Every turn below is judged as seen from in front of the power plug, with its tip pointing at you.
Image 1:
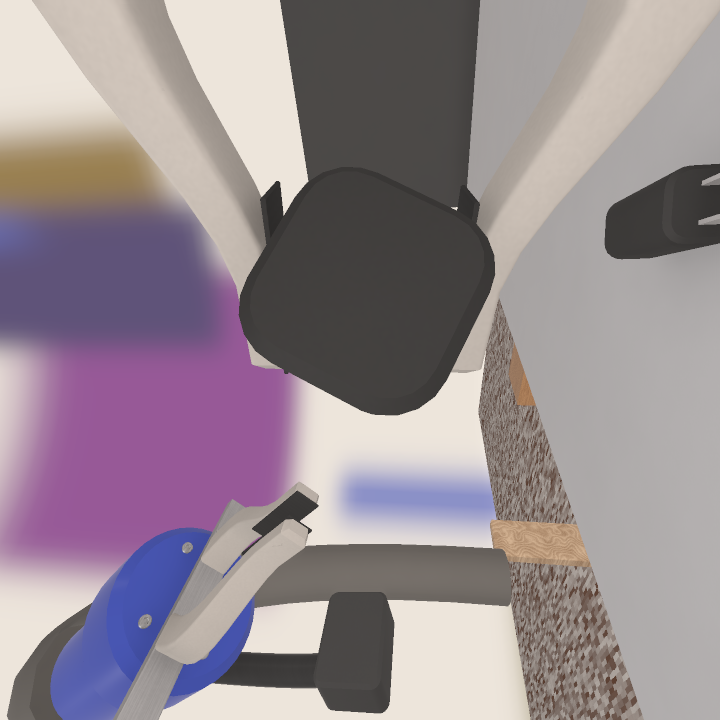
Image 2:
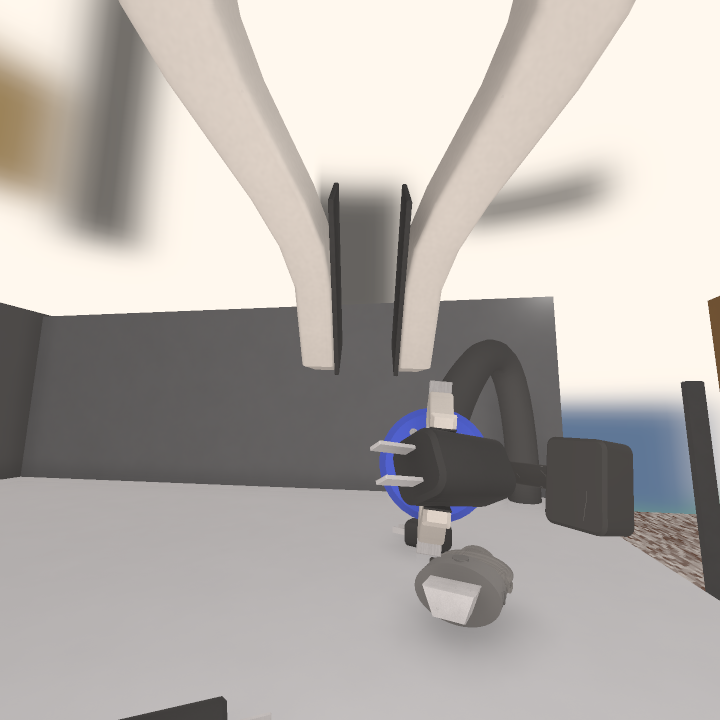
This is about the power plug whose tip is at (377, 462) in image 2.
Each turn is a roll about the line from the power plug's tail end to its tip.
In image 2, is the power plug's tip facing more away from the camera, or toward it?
Toward
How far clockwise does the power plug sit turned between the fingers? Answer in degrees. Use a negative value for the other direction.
-26
